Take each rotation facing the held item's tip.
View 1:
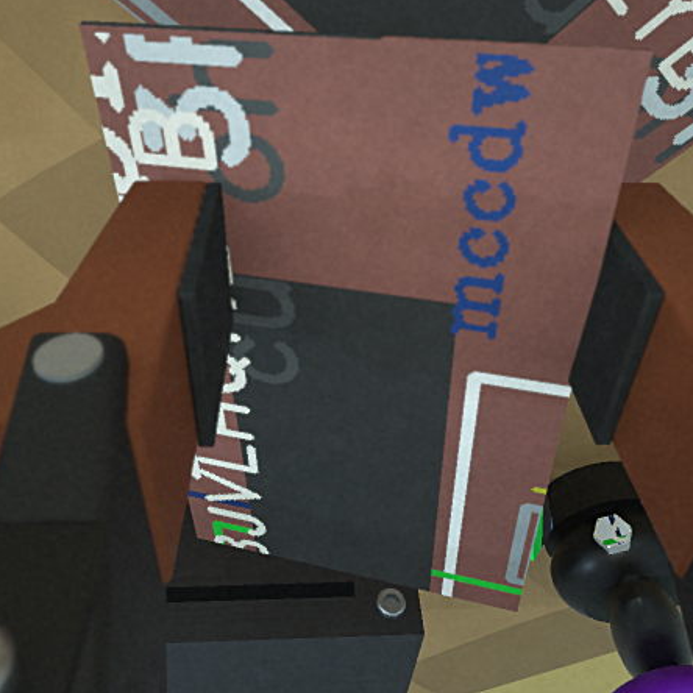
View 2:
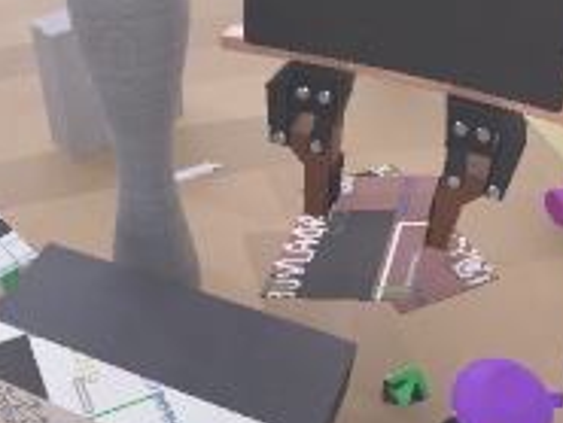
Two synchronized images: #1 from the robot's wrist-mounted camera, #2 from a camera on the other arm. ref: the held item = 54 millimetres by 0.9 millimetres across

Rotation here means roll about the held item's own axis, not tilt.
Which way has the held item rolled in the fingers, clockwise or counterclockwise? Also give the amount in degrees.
Counterclockwise, 16°

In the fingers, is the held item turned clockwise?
No
